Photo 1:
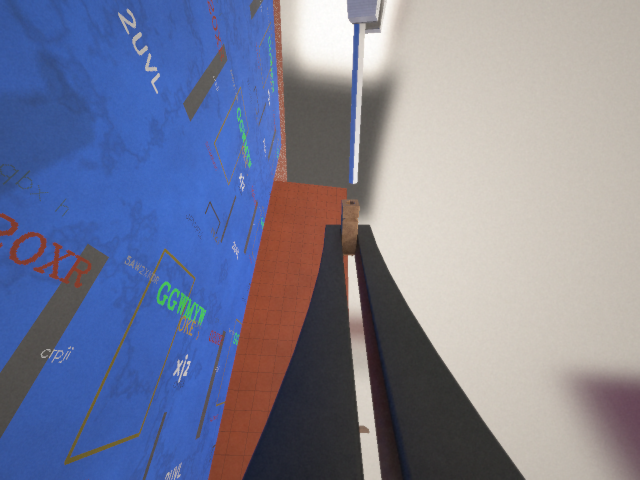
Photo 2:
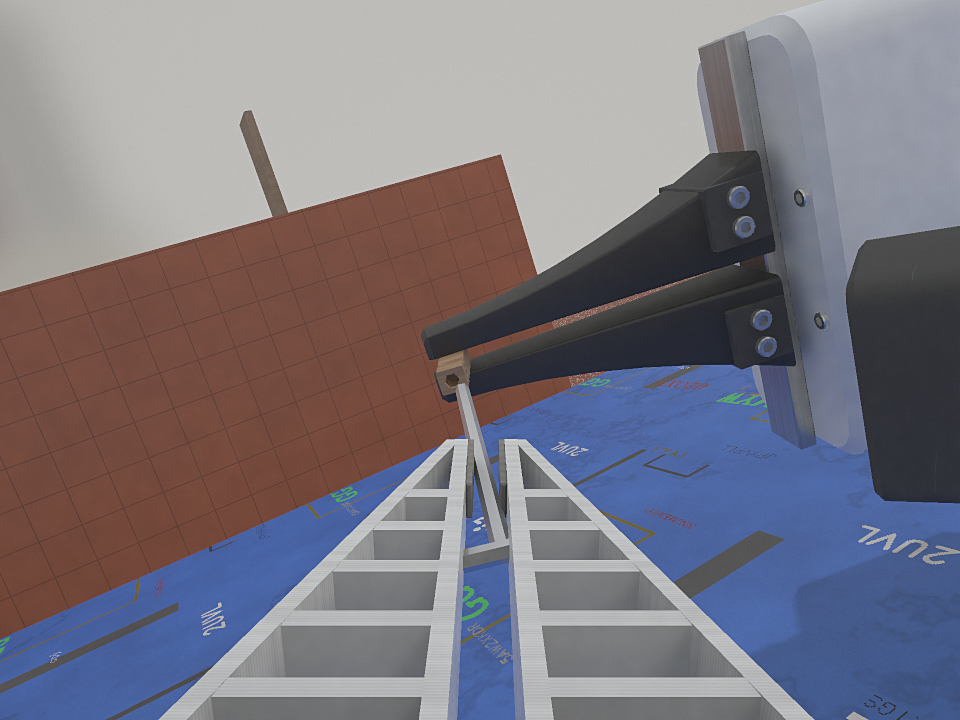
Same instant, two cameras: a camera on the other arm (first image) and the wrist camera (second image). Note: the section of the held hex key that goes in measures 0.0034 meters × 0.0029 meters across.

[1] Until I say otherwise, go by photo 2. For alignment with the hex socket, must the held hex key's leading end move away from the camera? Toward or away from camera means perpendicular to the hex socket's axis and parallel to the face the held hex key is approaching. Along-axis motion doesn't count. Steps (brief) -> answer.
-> Photo 2: tip at (462, 389), hex socket at (452, 380)
Photo 1: tip at (353, 182), hex socket at (350, 202)
Let g be the gap along the axis, d the offset away from photo 2's camera, and s the offset to the right in photo 2
s ≈ 2.6 mm
In photo 2 it looks 1.7 mm out along the axis: 0.33 g + 0.94 d - 0.02 s = 1.7
In photo 1 it looks 7.2 mm out along the axis: 0.93 g + 0.11 d - 0.35 s = 7.2
Solving: g = 8.9 mm, d = -1.2 mm
So: Yes

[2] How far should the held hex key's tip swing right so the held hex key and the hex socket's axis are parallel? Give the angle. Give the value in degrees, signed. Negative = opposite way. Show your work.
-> Tip at (462, 389)
50 mm back along its center line: (486, 486)
If it were straight, that would be at (452, 486)
The difference has a component of 33.7 px right
At about 5.73 px/mm, that's 33.7 / 5.73 = 5.9 mm
Its tail end leans asin(5.9 / 50) = 7° that way, so its tip points left
So: +7
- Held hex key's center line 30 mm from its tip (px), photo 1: (357, 80)
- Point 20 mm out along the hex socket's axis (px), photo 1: (353, 148)
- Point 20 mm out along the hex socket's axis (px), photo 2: (448, 409)
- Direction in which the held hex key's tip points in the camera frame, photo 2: [-0.12, -0.30, 0.95]
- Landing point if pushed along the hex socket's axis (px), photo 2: (463, 377)
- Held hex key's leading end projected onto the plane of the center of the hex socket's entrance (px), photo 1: (351, 205)

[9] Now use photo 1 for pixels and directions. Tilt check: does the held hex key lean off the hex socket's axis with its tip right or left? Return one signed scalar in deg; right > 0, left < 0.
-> +1

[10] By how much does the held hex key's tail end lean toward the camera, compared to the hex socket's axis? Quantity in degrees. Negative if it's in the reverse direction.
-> +7

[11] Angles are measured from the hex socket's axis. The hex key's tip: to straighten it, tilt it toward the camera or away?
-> Toward, by 7°.
